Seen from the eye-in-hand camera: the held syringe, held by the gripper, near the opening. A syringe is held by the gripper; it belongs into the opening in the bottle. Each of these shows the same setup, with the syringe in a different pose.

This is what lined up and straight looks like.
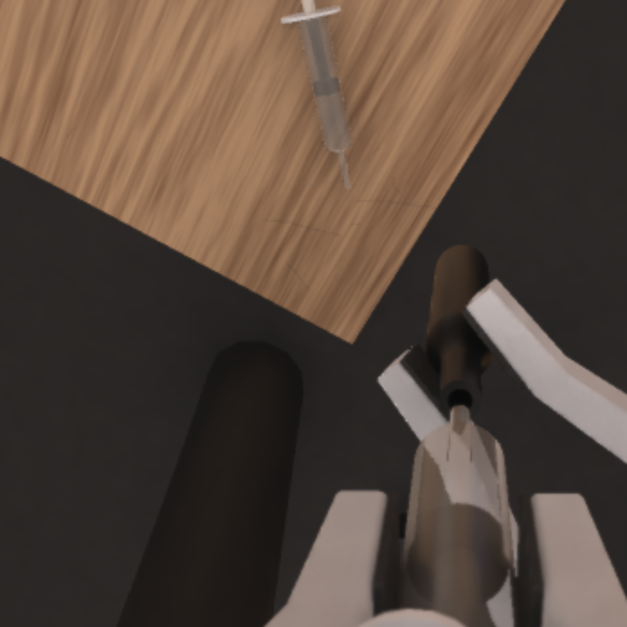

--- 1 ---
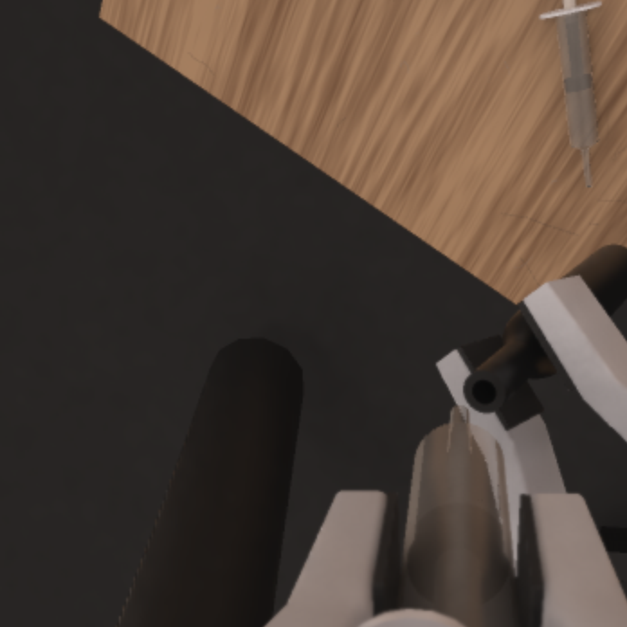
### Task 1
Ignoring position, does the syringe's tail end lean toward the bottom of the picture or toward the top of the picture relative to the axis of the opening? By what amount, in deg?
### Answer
0 deg
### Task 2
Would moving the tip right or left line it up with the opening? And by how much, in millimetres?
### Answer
3 mm right
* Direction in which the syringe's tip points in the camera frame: [0.05, -0.47, 0.88]
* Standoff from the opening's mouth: 6 mm

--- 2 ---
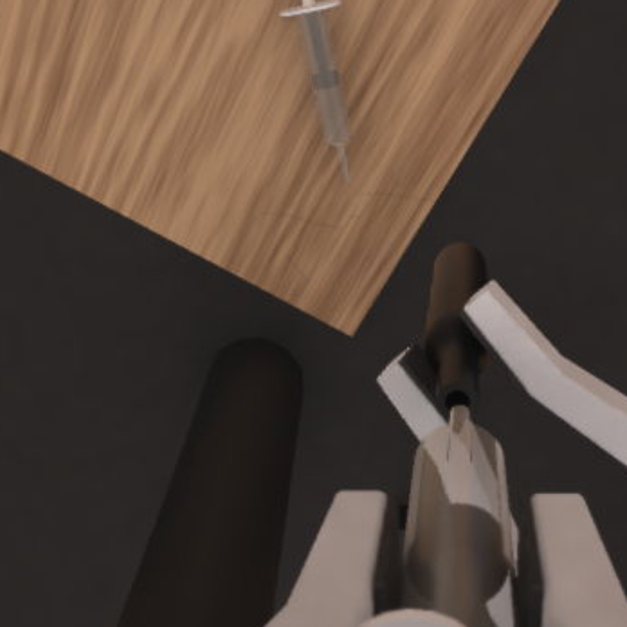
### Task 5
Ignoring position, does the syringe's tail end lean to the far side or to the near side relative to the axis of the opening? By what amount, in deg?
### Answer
1 deg to the near side
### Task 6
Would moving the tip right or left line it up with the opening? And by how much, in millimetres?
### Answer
1 mm left
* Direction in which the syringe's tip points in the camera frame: [0.05, -0.47, 0.88]
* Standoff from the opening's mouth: 11 mm

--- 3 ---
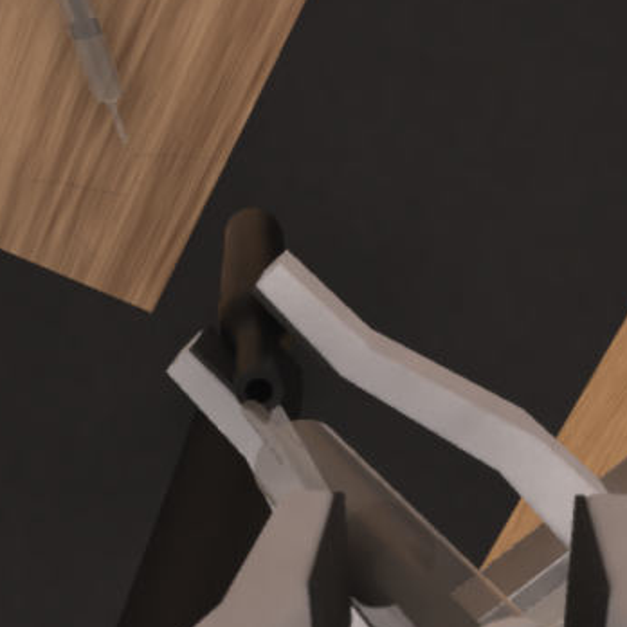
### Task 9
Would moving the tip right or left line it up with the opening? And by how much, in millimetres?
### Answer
2 mm right
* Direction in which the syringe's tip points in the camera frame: [-0.49, -0.47, 0.73]
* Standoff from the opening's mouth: 2 mm

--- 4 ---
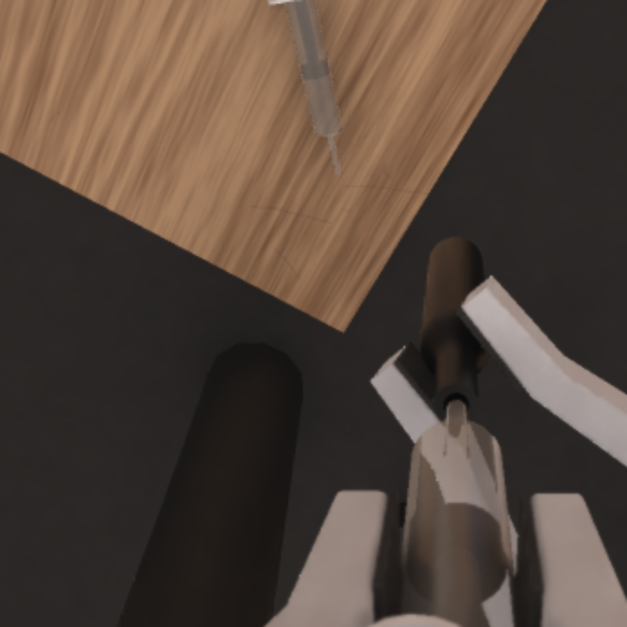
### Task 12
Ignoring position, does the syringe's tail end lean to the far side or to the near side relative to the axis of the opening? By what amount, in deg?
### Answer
0 deg
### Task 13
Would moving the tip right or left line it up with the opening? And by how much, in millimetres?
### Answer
0 mm
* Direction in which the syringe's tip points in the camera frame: [0.04, -0.49, 0.87]
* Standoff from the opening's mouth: 2 mm

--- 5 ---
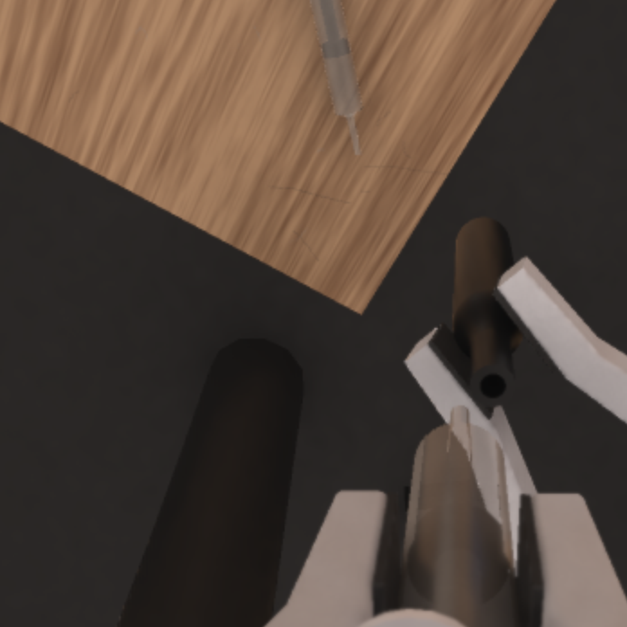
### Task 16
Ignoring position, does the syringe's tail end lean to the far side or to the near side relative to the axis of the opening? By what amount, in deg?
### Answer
2 deg to the near side
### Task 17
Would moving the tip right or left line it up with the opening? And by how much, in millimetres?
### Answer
7 mm right
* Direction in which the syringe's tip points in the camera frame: [0.05, -0.47, 0.88]
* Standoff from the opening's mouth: 4 mm
